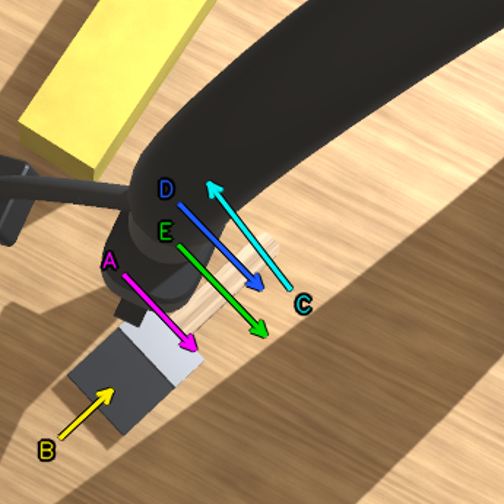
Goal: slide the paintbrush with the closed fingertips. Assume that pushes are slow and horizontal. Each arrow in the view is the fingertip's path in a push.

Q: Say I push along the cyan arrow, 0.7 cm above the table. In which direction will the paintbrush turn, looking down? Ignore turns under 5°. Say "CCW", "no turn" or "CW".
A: CCW

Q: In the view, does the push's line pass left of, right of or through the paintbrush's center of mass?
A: Right of it

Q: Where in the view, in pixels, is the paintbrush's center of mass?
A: (166, 338)

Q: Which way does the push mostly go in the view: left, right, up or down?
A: up

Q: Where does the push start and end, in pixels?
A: From (290, 288) to (209, 184)
